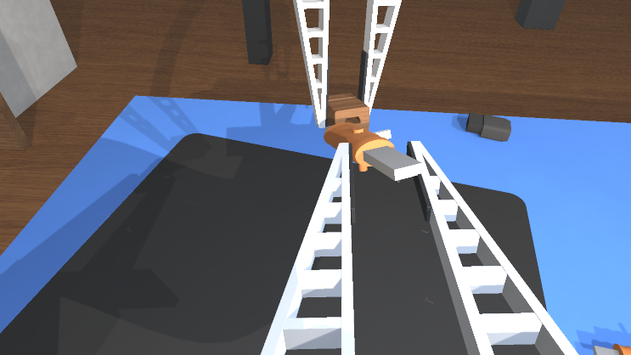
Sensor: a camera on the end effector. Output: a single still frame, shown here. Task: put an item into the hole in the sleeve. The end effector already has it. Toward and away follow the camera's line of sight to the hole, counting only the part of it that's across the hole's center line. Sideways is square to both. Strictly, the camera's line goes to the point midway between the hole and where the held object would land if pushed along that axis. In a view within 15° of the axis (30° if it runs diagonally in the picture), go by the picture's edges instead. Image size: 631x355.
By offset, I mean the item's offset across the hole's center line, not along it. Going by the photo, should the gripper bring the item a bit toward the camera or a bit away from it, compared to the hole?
A bit away from the camera, 6.2 mm.

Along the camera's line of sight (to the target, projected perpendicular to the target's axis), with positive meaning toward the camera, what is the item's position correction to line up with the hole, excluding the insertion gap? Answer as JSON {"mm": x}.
{"mm": -6.2}

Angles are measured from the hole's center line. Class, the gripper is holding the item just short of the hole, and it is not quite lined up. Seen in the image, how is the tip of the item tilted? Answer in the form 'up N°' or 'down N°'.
down 7°

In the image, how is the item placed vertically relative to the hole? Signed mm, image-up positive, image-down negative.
-10.3 mm

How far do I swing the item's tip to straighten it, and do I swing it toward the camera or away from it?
9°, toward the camera
